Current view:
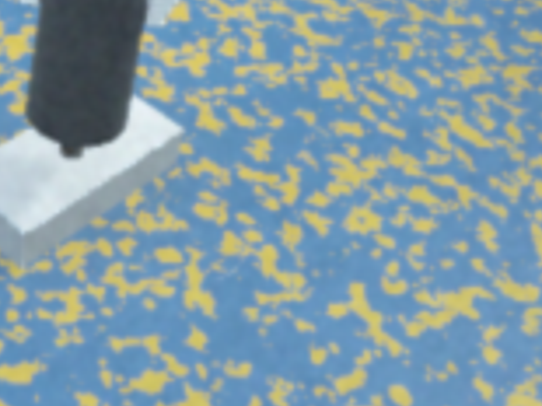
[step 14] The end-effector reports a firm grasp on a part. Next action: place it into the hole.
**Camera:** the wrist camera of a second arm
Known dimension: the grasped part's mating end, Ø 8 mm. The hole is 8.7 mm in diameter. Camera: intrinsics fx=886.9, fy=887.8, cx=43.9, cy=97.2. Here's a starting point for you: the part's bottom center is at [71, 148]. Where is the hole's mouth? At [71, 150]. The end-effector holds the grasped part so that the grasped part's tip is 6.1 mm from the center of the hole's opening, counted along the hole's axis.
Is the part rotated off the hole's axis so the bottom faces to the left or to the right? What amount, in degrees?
0°

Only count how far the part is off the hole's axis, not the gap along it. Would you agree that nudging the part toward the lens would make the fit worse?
Yes

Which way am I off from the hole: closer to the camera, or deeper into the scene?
Closer to the camera.
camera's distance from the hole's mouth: 28.3 cm
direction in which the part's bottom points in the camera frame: [-0.10, 0.77, 0.63]
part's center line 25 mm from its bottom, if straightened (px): [80, 85]
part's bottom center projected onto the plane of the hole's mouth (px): [69, 162]
